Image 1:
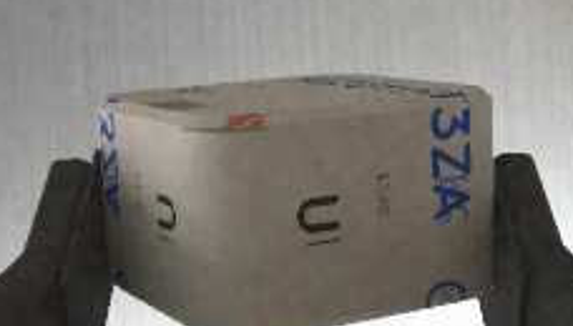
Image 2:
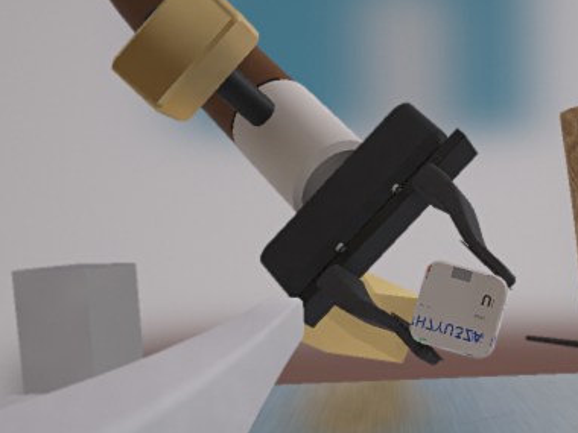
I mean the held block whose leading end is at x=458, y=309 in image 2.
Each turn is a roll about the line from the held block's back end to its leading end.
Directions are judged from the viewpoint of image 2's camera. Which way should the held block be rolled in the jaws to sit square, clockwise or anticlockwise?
clockwise
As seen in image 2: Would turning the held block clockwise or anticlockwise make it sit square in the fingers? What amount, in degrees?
clockwise, 28°
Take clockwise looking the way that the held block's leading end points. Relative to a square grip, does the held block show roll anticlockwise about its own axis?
no
